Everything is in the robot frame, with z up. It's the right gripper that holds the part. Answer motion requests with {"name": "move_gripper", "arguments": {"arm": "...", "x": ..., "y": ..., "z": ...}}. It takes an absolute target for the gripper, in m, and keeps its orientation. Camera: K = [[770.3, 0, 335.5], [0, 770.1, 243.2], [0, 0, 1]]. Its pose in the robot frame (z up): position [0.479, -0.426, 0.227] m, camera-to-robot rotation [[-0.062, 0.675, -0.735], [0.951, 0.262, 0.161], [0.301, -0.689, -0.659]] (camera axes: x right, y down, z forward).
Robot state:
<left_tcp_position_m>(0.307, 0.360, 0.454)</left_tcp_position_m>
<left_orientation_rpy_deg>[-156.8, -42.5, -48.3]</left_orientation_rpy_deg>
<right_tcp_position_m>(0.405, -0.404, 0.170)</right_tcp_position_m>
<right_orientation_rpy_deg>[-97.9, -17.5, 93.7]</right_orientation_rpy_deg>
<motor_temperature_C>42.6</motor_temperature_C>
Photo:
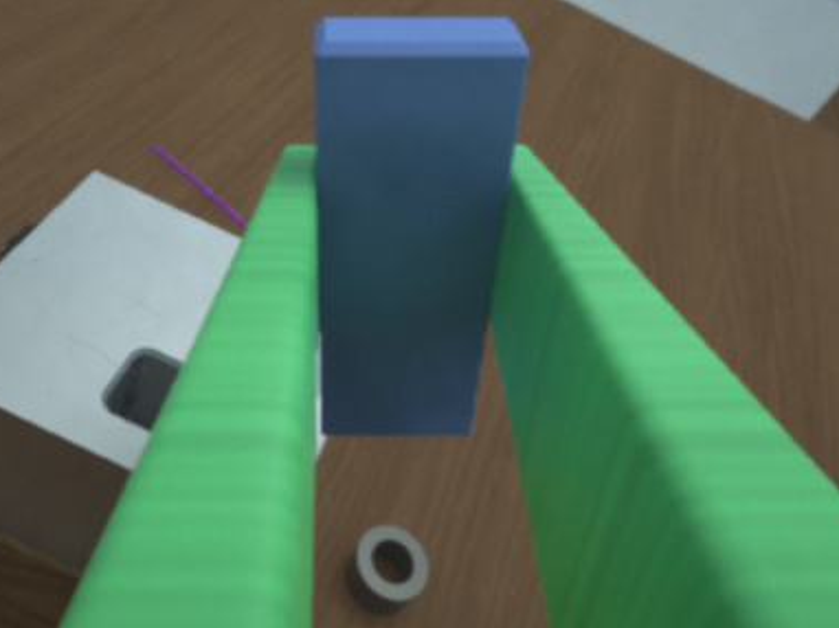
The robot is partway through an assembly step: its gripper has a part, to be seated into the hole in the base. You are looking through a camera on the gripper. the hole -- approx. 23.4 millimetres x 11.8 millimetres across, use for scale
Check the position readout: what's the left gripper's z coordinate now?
0.454
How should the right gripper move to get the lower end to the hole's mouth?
{"name": "move_gripper", "arguments": {"arm": "right", "x": 0.402, "y": -0.431, "z": 0.156}}
